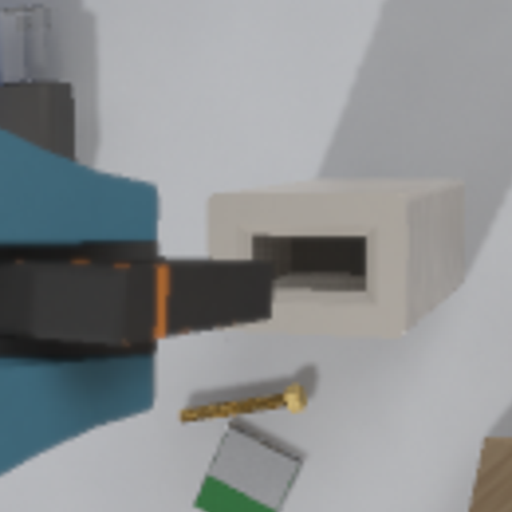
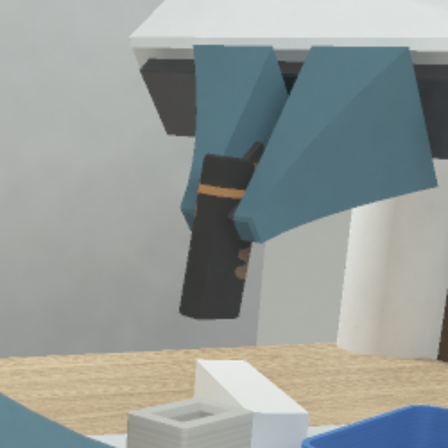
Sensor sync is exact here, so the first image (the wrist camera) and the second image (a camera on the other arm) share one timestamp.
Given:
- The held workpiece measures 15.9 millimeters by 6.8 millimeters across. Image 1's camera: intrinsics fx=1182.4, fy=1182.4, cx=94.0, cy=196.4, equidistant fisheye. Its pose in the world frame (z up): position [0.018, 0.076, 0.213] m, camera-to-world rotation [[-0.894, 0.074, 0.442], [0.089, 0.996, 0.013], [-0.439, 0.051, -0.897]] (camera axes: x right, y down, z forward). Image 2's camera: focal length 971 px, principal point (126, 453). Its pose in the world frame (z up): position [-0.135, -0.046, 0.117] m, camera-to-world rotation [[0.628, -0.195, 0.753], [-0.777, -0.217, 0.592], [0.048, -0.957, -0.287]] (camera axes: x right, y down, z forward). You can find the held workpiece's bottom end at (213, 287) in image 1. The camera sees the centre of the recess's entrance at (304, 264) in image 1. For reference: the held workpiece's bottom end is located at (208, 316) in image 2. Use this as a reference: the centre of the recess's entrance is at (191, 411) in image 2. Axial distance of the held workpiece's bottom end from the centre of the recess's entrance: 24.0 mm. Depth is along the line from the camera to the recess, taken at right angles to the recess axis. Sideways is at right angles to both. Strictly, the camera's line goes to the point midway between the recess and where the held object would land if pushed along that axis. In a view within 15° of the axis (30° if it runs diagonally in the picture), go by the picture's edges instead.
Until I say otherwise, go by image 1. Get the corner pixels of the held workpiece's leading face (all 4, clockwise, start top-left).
(158, 261), (270, 266), (269, 313), (157, 306)
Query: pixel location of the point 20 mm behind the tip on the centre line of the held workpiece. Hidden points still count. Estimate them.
(137, 293)
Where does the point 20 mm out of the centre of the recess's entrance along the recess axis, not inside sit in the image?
(259, 281)
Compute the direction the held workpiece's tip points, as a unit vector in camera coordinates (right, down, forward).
[0.48, 0.03, 0.87]
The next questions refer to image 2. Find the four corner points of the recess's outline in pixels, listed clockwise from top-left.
(159, 413), (200, 404), (223, 410), (182, 420)
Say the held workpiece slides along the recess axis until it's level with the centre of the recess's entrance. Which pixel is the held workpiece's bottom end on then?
(202, 409)
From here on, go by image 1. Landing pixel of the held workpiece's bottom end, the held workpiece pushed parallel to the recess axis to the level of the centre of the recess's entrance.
(272, 266)
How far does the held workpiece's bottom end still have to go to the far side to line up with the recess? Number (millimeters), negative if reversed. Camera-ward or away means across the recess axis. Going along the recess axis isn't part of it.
-4.5
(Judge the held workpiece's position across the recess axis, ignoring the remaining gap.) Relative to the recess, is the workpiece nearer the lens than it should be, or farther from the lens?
Farther
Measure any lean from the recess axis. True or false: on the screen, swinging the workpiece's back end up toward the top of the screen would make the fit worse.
True
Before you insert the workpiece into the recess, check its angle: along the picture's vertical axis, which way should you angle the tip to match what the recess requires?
Up
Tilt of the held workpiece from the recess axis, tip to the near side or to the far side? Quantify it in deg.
near side, 1 degree
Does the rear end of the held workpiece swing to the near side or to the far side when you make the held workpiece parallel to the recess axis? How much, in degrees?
near side, 1 degree
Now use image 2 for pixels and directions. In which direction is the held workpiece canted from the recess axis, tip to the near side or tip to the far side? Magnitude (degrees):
far side, 1 degree
